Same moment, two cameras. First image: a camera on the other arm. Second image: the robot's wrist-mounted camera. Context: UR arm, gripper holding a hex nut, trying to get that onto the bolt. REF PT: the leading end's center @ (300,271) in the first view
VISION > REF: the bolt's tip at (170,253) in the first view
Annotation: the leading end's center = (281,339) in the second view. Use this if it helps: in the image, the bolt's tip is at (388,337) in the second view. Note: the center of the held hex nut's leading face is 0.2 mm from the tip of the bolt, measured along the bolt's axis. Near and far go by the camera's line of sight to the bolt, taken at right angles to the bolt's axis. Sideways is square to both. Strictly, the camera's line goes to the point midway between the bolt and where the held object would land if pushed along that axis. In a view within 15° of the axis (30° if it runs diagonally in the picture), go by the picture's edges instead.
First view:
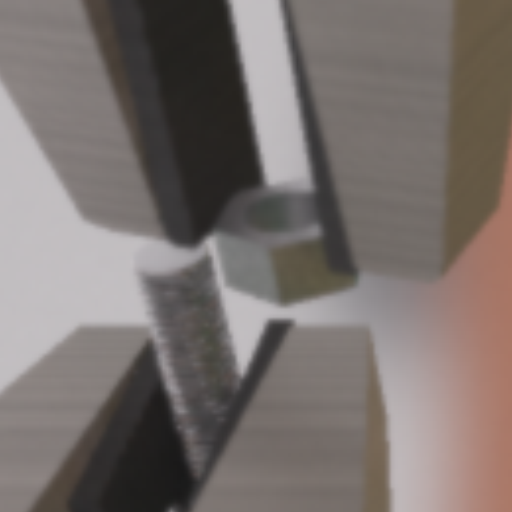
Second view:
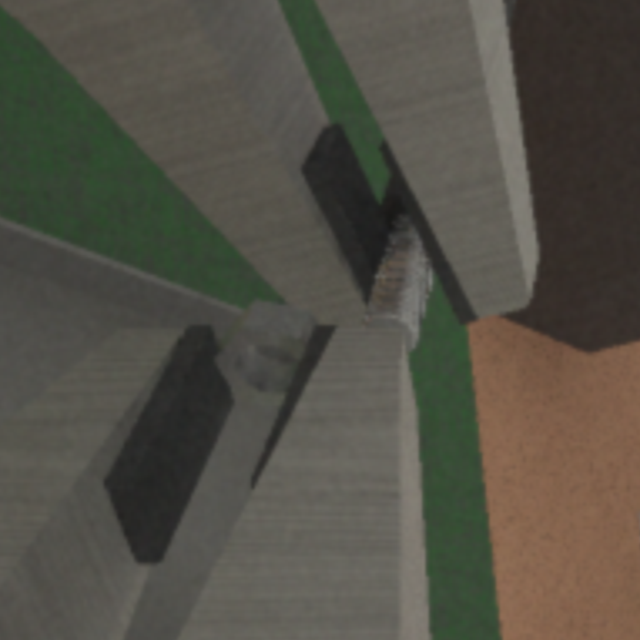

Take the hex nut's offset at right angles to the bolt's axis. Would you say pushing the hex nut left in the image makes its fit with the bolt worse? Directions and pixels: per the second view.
Yes
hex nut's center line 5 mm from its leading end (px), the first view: (288,212)
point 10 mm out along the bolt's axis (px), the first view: (139,134)
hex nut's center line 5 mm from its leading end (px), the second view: (269,368)
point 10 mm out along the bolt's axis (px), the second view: (371,398)
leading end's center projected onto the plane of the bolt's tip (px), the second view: (281,338)
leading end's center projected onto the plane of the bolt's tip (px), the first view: (300,272)
